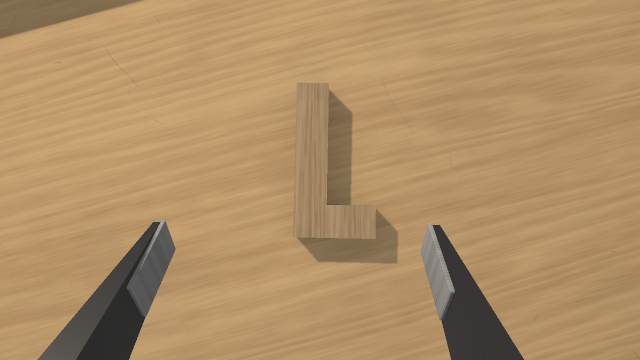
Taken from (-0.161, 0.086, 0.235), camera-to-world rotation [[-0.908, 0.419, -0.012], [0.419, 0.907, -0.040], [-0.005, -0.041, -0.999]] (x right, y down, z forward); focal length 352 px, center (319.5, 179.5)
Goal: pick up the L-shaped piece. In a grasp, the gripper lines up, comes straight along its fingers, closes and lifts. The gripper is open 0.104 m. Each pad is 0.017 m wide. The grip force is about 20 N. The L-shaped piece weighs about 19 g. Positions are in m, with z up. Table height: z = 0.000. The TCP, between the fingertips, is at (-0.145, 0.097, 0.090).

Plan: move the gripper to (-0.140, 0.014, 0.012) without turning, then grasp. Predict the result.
A finger hits the L-shaped piece on the way in.
